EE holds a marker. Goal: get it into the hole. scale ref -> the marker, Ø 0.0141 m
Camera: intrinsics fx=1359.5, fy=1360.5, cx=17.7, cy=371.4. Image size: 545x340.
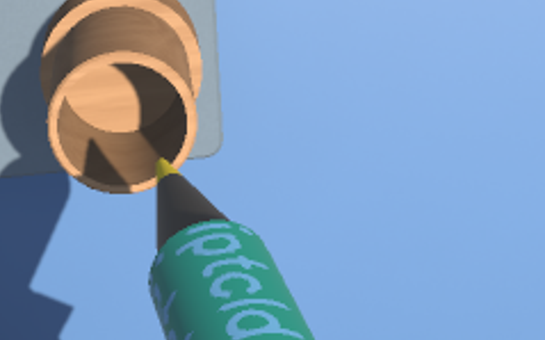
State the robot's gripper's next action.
Tilt the marker's tail end 8 degrees left and 3 degrees to the near side, pivoting on its leading end. Move the marker 5.1 mm left. Then slide it straight in.
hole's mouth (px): [122, 125]
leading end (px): [161, 163]
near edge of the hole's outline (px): [118, 62]
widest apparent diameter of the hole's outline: 130 px
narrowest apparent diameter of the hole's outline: 123 px
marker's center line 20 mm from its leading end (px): [191, 231]
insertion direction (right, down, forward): [0.06, -0.51, 0.86]
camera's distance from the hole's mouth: 19.9 cm
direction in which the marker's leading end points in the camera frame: [-0.09, -0.54, 0.84]
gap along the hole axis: 17.5 mm
